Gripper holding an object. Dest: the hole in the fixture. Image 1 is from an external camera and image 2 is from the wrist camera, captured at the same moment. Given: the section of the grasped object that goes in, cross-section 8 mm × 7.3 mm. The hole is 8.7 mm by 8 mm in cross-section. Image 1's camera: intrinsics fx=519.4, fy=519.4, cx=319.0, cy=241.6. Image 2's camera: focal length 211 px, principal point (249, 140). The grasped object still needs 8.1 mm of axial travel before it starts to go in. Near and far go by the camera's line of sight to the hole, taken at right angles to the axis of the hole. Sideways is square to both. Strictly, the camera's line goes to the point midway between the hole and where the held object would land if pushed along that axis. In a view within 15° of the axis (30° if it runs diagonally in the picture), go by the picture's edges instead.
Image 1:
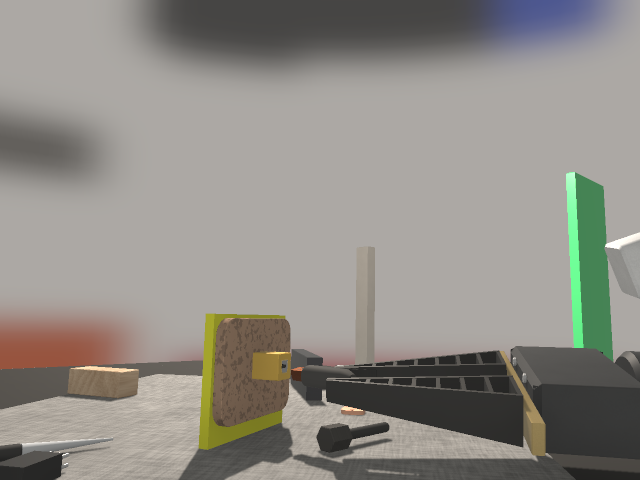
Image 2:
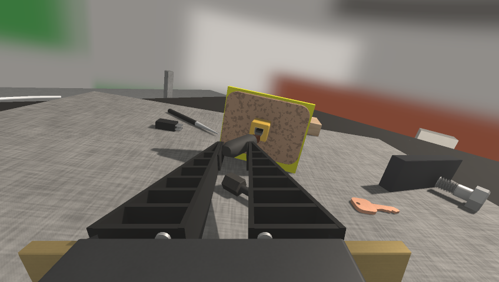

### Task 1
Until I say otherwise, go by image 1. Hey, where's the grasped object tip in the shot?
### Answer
(295, 373)

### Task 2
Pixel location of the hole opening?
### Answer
(284, 366)

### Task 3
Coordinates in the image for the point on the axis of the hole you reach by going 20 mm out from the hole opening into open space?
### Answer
(311, 368)

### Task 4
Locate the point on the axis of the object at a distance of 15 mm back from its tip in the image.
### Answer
(311, 375)

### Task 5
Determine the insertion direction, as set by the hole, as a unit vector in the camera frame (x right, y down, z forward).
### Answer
[-0.91, 0.04, 0.41]

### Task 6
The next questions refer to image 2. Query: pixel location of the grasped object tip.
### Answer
(256, 138)

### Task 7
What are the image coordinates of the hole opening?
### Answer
(258, 131)

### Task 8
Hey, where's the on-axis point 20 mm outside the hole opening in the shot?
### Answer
(255, 137)

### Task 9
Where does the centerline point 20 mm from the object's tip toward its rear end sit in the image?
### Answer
(246, 142)

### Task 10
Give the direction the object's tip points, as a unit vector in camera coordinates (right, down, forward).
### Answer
[0.50, -0.22, 0.84]

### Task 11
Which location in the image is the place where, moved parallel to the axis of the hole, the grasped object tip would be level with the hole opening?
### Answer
(258, 136)

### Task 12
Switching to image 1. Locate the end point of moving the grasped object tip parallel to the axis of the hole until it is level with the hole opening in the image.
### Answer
(284, 373)

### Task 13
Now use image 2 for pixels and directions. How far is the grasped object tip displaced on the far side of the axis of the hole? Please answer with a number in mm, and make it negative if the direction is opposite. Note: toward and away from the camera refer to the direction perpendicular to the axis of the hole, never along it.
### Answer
4.1

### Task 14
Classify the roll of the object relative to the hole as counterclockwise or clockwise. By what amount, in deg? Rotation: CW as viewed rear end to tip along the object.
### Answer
Can't tell exactly from this view: somewhere between 5° counterclockwise and 35° counterclockwise. A closer look or another angle would help.
